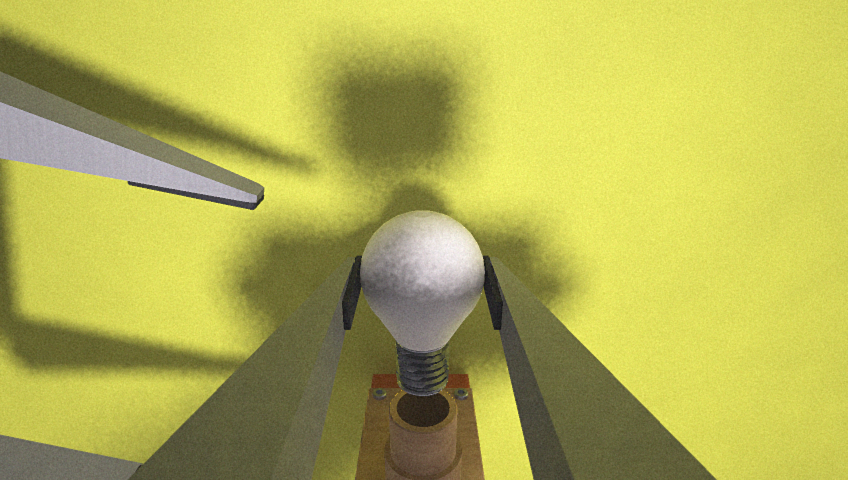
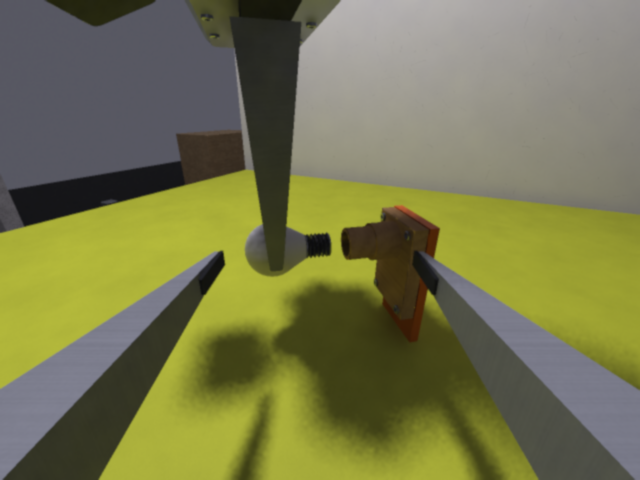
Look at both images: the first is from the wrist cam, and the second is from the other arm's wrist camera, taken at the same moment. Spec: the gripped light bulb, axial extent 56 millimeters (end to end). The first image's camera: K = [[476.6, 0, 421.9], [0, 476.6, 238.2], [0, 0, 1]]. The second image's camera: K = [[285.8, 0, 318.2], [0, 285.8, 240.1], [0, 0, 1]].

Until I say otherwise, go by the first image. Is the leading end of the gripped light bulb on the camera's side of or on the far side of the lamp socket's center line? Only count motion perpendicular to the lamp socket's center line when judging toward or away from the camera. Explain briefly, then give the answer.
The first image: leading end at (422, 379), lamp socket at (423, 407)
The second image: leading end at (328, 244), lamp socket at (345, 243)
Let g be the gap along the axis, d the offset away from the first image's camera, and s the offset to the right in the first image
s ≈ -0.2 mm
In the first image it looks 8.3 mm out along the axis: 0.74 g + 0.67 d = 8.3
In the second image it looks -0.9 mm across the axis (down is positive): 0.9 d - 0.45 s = -0.9
Solving: g = 12.2 mm, d = -1.1 mm
Final answer: Camera's side

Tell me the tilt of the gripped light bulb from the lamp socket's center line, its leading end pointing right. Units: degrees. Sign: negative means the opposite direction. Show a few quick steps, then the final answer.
Leading end at (422, 379)
50 mm back along its center line: (422, 234)
If it were straight, that would be at (422, 234)
The difference has a component of 0.0 px right
At about 3.58 px/mm, that's 0.0 / 3.58 = 0.0 mm
Its rear end leans asin(0.0 / 50) = 0° that way
Final answer: 0
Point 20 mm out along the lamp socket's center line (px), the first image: (423, 357)
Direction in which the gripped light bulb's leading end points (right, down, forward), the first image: [0.00, 0.92, 0.38]
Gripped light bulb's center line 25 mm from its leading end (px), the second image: (292, 247)
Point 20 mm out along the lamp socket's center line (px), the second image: (317, 246)
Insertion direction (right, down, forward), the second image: [0.97, -0.09, 0.21]
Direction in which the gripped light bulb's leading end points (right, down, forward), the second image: [0.97, -0.09, 0.21]
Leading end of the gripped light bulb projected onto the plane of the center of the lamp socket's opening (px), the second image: (345, 242)
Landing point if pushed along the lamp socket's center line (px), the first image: (422, 409)
